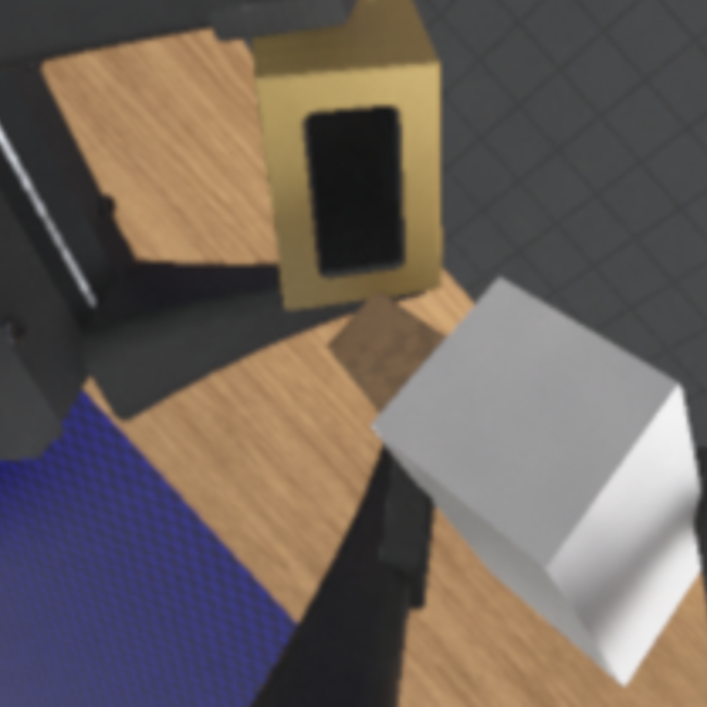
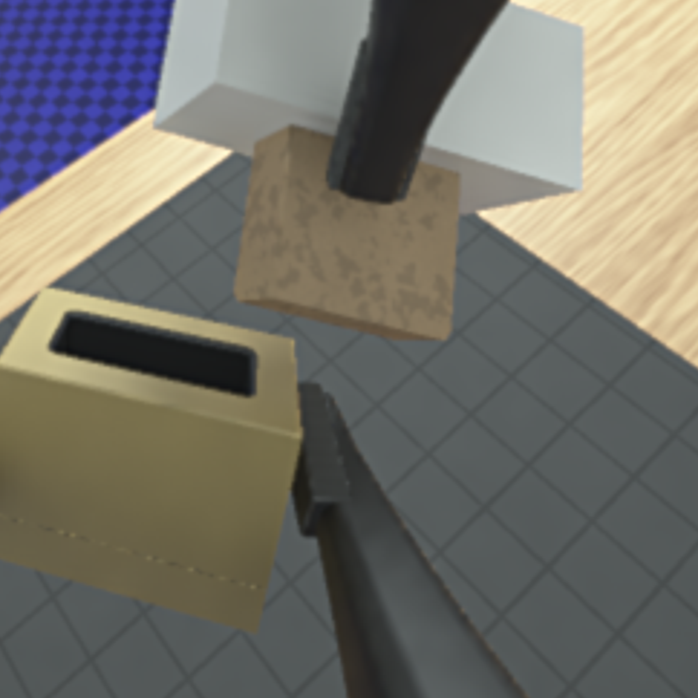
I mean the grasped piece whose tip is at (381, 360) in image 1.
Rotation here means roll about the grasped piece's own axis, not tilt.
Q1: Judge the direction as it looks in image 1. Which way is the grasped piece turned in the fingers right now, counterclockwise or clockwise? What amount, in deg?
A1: counterclockwise, 24°
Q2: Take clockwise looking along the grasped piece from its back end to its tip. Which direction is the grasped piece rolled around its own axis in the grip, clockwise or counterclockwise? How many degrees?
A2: counterclockwise, 24°
